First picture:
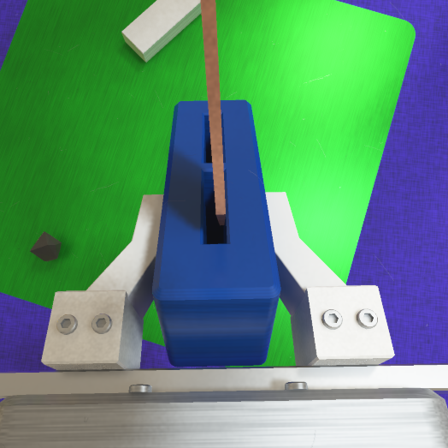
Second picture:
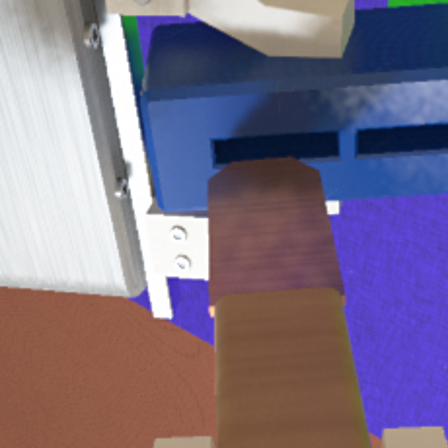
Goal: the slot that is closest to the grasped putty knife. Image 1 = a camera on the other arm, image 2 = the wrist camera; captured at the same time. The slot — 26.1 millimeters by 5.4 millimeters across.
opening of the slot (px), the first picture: [214, 202]
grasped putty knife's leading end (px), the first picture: [221, 207]
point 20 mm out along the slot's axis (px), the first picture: [212, 130]
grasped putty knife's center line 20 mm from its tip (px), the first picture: [216, 131]
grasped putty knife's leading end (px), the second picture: [261, 161]
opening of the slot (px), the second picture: [277, 149]
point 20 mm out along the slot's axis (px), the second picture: [280, 200]
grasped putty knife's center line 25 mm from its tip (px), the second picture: [268, 222]
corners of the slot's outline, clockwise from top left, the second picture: [213, 141], [340, 132], [340, 158], [215, 166]
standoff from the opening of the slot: 1.4 mm
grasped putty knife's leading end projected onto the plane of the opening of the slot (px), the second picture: [261, 158]
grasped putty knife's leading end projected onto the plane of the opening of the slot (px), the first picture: [221, 211]
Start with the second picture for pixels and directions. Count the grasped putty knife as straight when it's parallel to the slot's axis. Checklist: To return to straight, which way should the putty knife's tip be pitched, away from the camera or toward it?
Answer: The tip should be pitched 2° toward the camera.
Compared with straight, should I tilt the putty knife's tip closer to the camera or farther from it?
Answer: Closer to the camera.
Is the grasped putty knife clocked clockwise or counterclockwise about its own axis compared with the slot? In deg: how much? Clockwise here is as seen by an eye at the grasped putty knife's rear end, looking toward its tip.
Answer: 0°
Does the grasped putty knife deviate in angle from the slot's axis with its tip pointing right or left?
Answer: left
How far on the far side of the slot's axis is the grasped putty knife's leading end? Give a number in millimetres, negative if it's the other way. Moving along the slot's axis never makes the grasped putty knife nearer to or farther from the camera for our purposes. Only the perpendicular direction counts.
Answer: 1.7
